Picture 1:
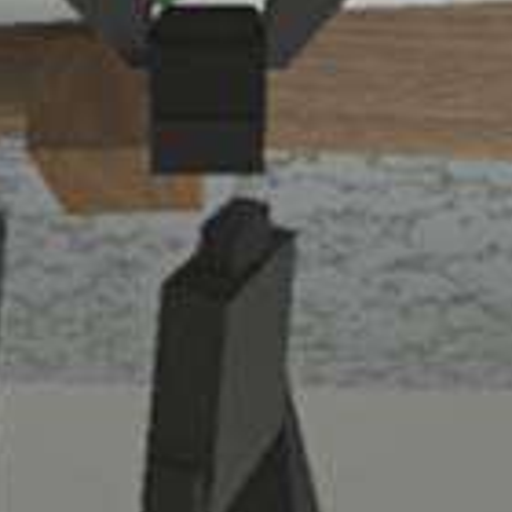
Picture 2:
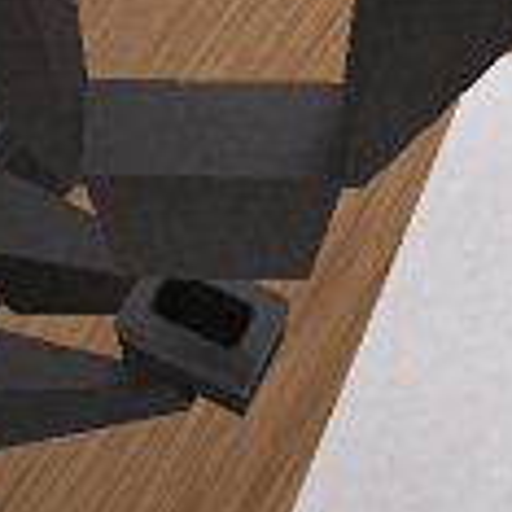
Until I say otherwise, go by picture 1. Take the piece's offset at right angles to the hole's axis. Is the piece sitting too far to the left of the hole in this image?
No
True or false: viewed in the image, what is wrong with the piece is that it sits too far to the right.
True
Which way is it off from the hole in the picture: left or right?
Right
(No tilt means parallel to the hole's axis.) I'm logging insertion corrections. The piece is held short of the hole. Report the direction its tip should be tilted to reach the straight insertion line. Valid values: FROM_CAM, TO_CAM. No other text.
FROM_CAM
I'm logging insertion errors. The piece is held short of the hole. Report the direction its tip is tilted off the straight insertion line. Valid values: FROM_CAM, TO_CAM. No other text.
TO_CAM
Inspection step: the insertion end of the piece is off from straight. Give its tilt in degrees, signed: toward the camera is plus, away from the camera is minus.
2°
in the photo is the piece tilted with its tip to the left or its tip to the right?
right
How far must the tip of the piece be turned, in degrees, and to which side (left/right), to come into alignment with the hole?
4 degrees, left
